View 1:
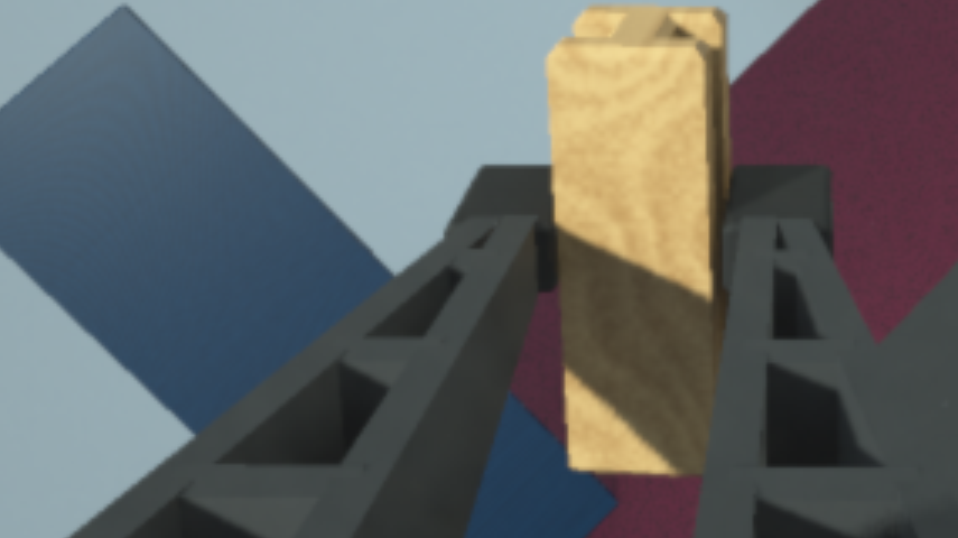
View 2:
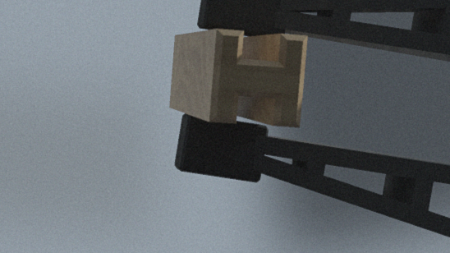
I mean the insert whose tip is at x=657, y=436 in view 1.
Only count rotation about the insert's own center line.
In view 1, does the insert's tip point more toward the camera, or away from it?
away
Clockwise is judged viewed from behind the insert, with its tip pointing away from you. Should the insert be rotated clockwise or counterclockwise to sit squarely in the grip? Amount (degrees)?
counterclockwise, 5.0°
